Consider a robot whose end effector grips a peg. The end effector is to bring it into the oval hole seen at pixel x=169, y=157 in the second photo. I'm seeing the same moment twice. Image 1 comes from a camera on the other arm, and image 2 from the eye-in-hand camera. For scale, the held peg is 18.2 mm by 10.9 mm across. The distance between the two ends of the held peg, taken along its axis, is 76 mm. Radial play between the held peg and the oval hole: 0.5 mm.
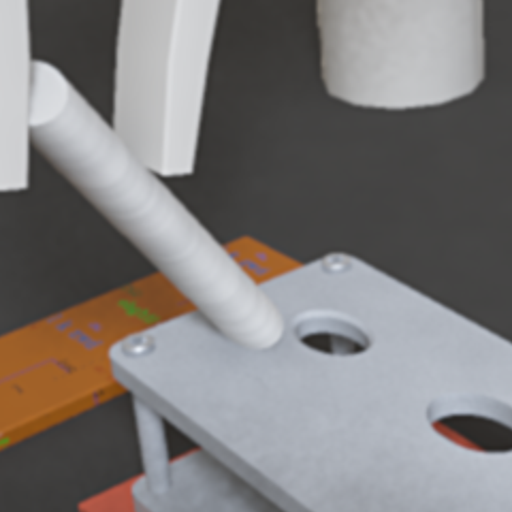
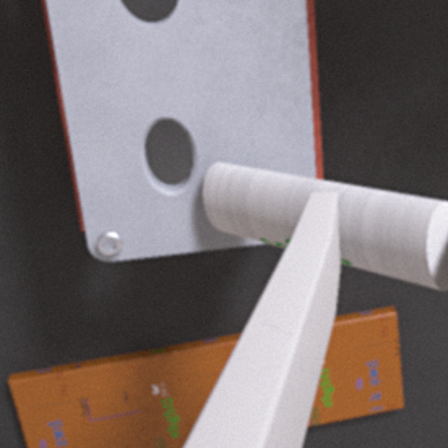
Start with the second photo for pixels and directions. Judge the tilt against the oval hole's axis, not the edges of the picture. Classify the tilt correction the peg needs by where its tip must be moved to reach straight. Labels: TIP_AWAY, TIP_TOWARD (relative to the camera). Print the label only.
TIP_TOWARD
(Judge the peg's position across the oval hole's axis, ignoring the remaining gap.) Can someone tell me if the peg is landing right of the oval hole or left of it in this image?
It's landing right of it.
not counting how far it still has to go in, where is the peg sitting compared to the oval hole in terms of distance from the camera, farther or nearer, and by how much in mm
farther, 10.4 mm
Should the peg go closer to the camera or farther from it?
Closer
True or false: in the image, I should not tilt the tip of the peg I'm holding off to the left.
True
